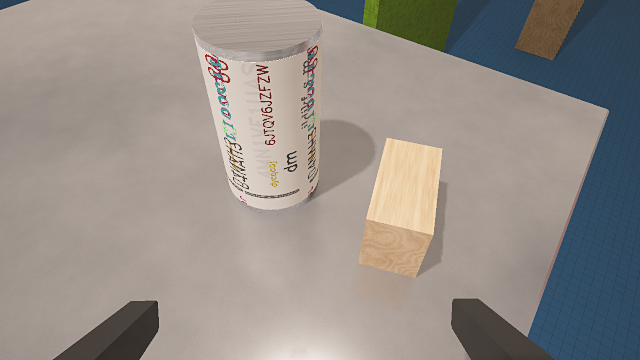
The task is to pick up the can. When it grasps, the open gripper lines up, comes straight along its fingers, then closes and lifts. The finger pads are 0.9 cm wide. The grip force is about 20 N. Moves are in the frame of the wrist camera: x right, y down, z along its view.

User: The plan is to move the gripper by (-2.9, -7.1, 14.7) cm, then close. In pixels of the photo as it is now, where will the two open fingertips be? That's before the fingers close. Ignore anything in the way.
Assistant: (207, 129) and (332, 129)

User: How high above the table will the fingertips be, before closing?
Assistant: 4.6 cm

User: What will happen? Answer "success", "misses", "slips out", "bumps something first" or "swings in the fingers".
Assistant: success
